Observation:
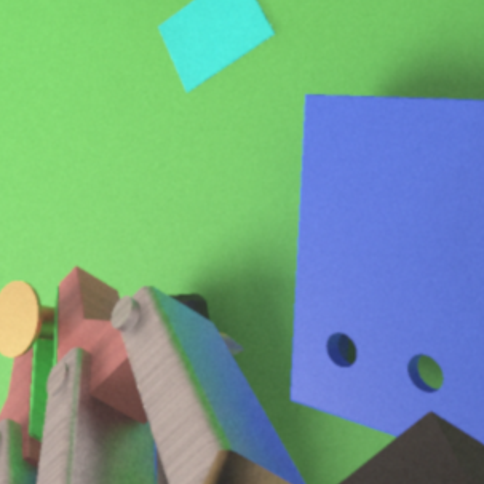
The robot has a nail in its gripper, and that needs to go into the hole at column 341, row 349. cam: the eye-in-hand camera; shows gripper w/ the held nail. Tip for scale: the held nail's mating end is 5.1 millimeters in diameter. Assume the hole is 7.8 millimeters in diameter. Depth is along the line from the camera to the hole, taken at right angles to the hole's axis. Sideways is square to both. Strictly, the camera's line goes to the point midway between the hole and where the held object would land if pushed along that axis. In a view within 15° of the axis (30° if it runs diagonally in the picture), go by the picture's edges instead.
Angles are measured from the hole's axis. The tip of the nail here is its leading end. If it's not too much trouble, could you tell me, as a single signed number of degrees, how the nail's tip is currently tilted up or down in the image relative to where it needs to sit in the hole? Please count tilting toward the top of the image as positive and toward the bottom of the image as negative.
-8°
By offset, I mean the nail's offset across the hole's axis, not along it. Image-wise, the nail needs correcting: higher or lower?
Lower
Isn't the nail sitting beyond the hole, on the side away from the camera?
Yes
